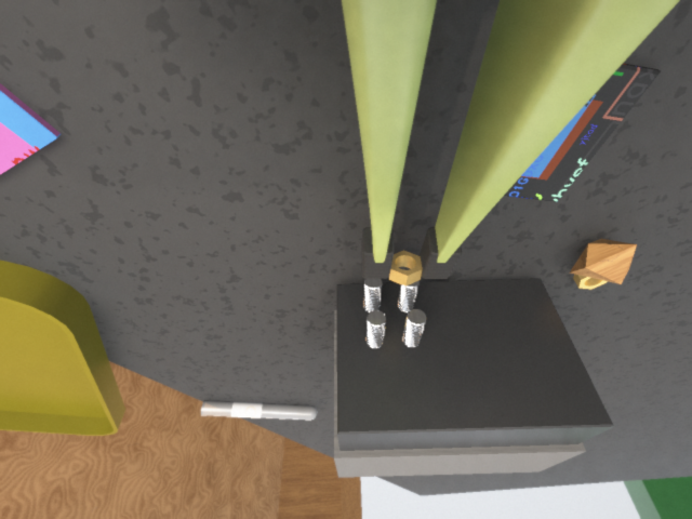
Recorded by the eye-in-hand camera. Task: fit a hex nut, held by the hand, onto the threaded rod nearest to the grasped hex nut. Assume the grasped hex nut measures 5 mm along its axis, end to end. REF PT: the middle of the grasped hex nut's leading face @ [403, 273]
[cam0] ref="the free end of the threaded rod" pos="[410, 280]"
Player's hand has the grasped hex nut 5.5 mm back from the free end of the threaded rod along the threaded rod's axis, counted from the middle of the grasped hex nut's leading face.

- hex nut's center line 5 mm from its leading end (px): [405, 262]
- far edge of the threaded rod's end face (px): [411, 274]
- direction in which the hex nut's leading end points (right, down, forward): [0.01, 0.71, 0.71]
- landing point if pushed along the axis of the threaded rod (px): [402, 284]

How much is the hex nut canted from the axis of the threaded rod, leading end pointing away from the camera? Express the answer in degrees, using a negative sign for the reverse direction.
-4

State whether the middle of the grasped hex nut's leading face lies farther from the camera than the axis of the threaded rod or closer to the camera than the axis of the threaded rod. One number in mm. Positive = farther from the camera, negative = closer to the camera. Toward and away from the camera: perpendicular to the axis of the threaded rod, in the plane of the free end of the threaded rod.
-2.0

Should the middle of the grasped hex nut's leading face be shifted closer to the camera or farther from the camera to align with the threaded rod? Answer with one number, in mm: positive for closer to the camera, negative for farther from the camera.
-2.0
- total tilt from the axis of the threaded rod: 4 degrees
